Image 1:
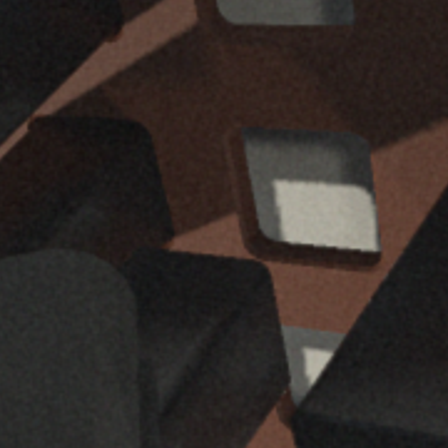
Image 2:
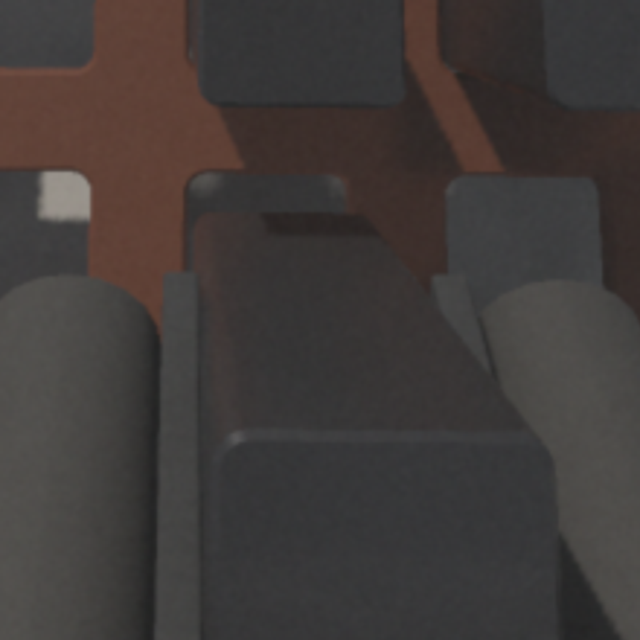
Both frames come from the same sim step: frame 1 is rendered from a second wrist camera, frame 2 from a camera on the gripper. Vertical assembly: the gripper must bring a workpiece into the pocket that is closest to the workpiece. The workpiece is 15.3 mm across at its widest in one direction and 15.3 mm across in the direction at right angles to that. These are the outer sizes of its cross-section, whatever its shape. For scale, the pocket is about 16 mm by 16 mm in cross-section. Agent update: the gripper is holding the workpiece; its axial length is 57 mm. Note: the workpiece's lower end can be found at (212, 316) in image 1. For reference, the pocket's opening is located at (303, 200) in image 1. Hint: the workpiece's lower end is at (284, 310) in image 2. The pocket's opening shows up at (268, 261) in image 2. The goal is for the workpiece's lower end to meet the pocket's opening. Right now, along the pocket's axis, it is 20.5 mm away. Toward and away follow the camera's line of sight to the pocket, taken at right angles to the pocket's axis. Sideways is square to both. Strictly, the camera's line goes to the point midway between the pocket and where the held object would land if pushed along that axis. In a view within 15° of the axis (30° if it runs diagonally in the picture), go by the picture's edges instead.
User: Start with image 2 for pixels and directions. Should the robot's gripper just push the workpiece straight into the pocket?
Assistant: Yes. It's lined up and straight, so push it straight in.

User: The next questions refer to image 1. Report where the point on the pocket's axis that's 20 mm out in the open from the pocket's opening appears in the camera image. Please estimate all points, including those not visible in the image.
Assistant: (217, 313)

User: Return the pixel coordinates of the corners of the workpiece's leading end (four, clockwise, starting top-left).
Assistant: (129, 242), (270, 258), (294, 388), (162, 366)

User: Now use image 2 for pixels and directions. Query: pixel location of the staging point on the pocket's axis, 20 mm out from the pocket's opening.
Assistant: (284, 311)

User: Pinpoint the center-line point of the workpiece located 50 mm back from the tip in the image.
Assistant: (366, 564)

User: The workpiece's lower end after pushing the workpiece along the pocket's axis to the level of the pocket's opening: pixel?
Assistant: (268, 259)

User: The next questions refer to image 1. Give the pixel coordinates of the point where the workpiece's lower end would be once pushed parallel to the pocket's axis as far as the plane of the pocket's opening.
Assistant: (301, 199)

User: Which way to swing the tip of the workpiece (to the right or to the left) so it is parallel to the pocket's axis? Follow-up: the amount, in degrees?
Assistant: 0°
